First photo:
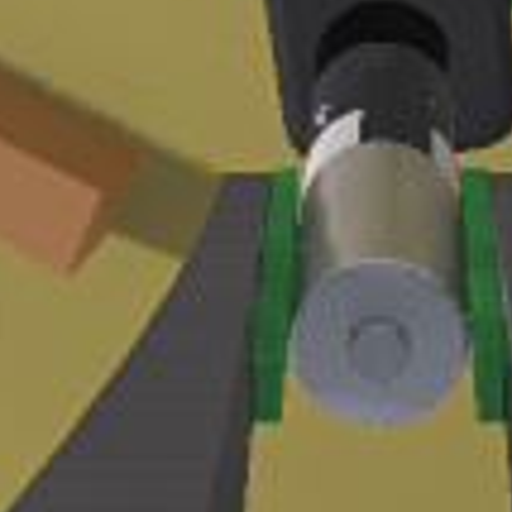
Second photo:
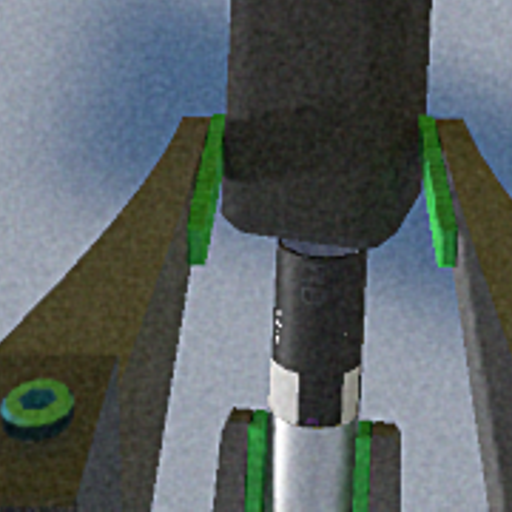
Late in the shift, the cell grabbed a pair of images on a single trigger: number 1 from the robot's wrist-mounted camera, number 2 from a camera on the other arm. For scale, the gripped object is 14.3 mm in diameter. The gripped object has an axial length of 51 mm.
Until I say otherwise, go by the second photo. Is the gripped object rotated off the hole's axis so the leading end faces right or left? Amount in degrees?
0°

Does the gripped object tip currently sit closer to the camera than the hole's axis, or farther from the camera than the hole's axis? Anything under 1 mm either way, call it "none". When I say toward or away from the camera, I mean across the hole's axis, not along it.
farther

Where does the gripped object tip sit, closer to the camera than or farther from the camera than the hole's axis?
farther

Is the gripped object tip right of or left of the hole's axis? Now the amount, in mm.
right, 0.1 mm

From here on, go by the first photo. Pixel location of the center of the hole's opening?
(383, 65)

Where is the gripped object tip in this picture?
(382, 106)

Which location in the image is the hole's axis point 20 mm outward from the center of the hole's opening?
(382, 139)

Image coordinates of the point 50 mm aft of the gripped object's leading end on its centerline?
(378, 345)

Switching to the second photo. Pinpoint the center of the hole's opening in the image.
(323, 203)

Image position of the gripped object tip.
(322, 240)

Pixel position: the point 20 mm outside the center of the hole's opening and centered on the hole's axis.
(317, 331)

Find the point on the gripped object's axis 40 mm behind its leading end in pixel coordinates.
(310, 492)

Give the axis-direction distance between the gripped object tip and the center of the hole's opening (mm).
6.5 mm

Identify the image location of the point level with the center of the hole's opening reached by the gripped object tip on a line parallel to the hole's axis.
(324, 199)

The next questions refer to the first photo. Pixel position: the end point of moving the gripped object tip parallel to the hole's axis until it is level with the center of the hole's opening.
(382, 83)
